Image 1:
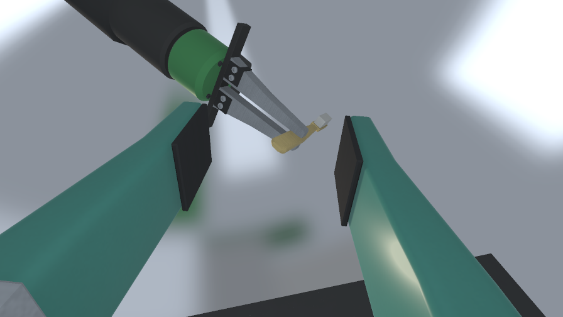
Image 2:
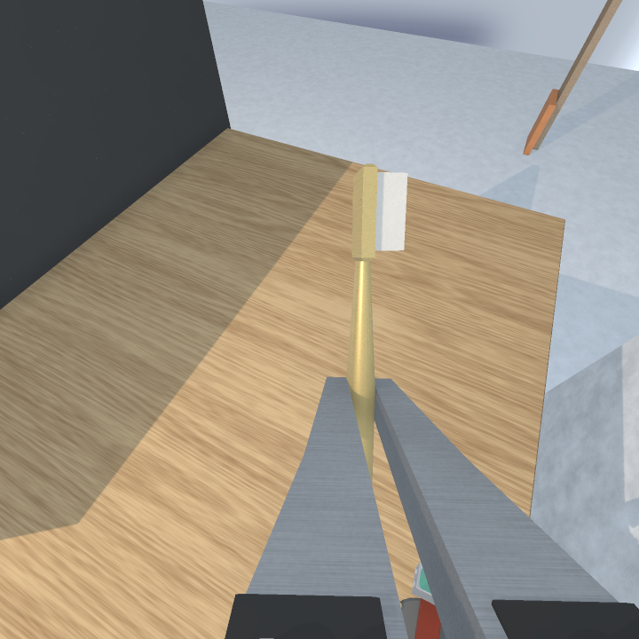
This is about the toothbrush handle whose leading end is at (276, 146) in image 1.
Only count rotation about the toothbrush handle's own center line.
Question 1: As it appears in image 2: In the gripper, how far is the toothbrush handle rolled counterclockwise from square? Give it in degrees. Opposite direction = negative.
8.2
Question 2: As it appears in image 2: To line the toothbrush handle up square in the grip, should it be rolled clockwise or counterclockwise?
clockwise
